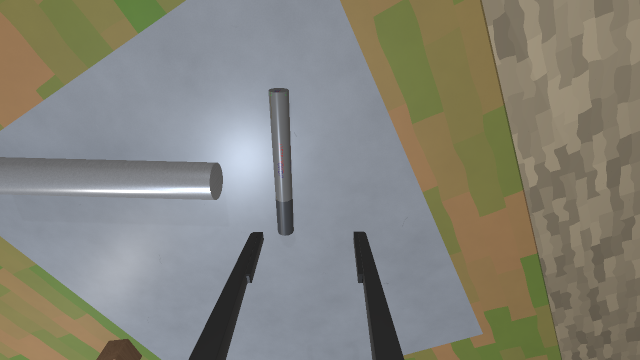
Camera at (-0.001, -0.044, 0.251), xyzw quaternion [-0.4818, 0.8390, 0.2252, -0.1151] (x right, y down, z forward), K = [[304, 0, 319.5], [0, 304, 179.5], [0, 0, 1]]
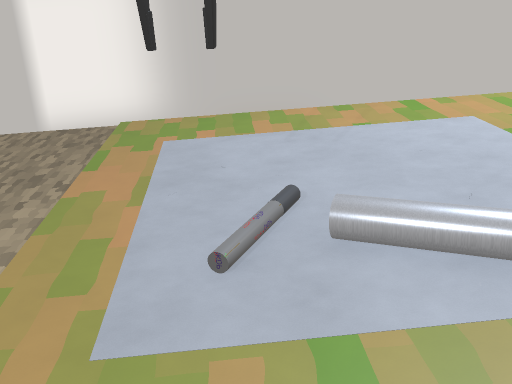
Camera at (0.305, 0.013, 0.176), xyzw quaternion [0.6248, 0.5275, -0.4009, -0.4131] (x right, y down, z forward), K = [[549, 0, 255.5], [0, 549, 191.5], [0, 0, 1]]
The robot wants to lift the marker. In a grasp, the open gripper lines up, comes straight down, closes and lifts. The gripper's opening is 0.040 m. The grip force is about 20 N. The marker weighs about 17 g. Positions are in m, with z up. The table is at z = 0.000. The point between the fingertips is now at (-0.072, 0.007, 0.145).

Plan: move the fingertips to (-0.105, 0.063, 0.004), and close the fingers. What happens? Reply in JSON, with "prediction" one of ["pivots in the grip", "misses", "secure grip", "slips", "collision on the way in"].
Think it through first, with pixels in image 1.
Open fingertips: (263, 184) and (306, 184)
Their height above the table: 0.004 m
Way in: clear.
The fingers overlap it by 0.012 m from their tips.
Width at the pads: 0.015 m
Once gripped, the pads press on it head-on.
Weight: about 17 g
Center of mass: (282, 169), 0.018 m horizontally from the middle of where it's gripped
The pads can hold that.
Answer: {"prediction": "secure grip"}

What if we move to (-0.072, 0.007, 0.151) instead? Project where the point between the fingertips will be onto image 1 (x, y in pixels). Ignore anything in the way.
(307, 244)

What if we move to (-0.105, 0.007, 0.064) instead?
(338, 193)

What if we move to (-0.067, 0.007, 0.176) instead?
(294, 281)

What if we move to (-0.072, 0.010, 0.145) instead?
(303, 237)

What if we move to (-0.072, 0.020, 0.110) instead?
(292, 202)

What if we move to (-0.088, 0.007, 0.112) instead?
(327, 215)

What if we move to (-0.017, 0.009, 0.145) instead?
(225, 134)
